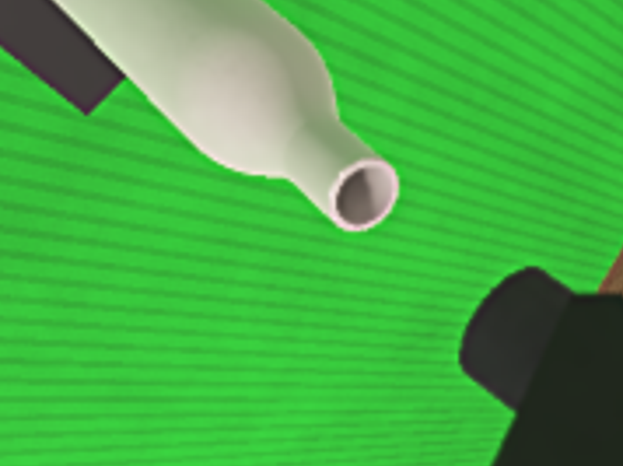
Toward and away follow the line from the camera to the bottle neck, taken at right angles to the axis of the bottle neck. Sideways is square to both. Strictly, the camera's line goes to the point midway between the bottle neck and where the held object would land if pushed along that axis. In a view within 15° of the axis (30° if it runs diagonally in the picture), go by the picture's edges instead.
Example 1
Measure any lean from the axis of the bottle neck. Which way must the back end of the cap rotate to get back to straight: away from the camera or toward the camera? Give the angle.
Toward the camera, 7°

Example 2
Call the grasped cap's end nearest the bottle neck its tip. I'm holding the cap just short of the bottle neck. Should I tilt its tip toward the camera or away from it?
Away from the camera.

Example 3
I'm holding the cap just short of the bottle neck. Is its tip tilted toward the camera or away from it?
Toward the camera.

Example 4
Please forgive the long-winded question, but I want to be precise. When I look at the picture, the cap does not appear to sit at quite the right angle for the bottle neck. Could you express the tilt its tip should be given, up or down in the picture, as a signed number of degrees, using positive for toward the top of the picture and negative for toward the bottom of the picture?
+6°

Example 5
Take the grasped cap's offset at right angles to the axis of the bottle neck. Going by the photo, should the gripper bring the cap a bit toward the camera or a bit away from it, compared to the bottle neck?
A bit away from the camera, 1.2 mm.

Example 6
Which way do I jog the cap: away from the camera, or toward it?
away
